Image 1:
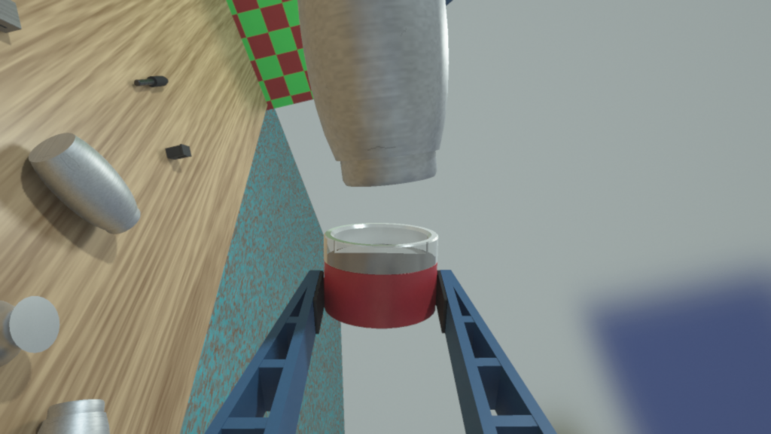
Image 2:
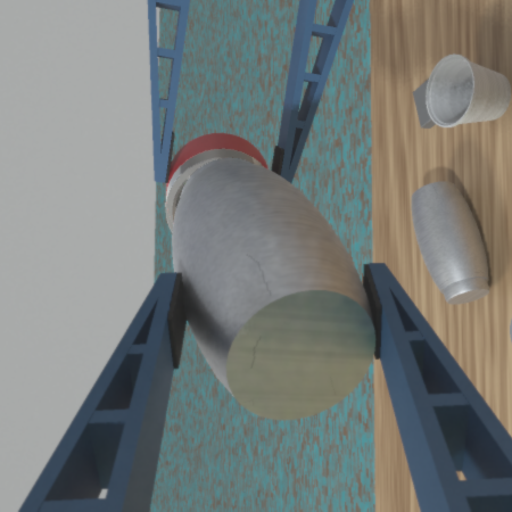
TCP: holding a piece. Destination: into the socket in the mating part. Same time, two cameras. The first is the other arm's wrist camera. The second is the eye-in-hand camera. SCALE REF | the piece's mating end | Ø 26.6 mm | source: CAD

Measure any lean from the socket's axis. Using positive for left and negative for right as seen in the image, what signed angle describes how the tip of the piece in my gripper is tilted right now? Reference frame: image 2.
7°

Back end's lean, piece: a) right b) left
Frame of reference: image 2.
a

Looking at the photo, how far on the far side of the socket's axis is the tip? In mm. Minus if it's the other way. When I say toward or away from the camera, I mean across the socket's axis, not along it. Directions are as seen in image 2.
-11.7
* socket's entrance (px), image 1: x=381, y=233
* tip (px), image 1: x=390, y=179
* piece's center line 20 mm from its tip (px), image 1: x=382, y=106
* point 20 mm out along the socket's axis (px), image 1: x=382, y=169
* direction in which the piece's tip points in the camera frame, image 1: [0.11, 0.97, 0.20]
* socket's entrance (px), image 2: x=222, y=210
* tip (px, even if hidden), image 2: x=225, y=200
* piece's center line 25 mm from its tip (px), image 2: x=245, y=240
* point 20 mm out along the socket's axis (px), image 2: x=227, y=240
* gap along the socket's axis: 17.8 mm
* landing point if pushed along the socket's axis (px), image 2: x=222, y=176
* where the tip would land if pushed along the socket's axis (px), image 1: x=389, y=241

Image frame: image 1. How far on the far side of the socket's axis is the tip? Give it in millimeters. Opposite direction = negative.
-11.5

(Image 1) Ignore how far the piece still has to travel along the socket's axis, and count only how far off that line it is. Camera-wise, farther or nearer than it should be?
Nearer
